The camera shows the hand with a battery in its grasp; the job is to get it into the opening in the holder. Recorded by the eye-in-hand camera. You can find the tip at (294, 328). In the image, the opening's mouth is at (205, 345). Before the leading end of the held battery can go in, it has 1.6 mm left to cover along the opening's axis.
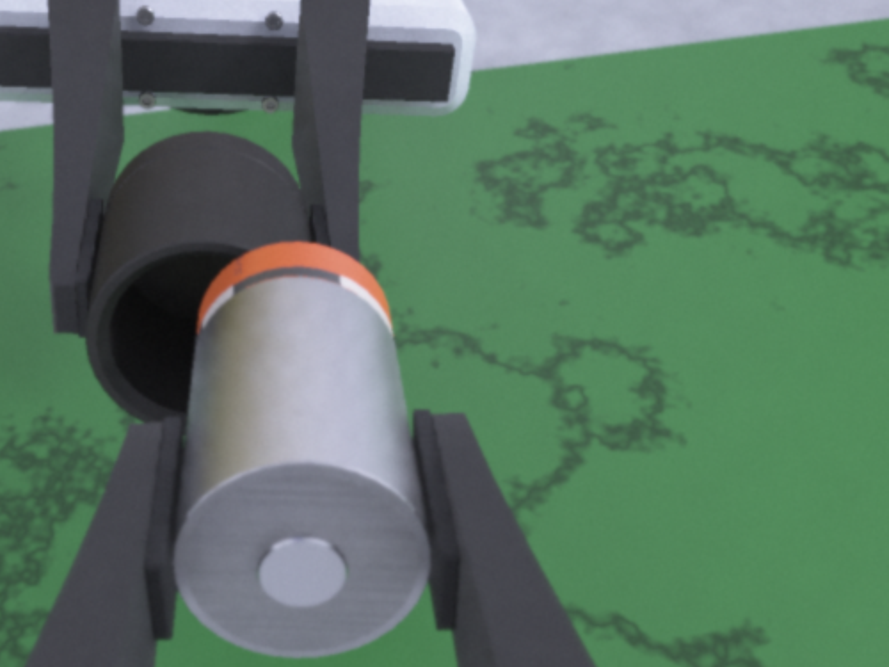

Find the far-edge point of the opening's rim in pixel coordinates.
(211, 421)
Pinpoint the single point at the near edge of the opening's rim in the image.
(199, 261)
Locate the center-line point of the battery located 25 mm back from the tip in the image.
(297, 409)
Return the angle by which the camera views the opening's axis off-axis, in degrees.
34
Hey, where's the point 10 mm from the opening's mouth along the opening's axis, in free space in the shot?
(205, 379)
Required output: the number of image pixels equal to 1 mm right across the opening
5.7
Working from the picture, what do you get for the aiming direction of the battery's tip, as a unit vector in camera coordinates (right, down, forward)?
[-0.02, -0.55, 0.84]
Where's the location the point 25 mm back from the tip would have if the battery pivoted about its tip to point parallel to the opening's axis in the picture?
(303, 417)
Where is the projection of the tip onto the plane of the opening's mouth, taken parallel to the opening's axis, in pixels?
(294, 323)
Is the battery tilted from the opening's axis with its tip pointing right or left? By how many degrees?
2° right
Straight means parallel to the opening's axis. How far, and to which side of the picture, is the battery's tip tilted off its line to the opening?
2° to the right
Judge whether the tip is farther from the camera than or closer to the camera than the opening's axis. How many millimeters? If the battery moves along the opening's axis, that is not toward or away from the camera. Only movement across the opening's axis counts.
4 mm closer
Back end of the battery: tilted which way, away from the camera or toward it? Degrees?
Toward the camera, 3°
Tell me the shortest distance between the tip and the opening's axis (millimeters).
16
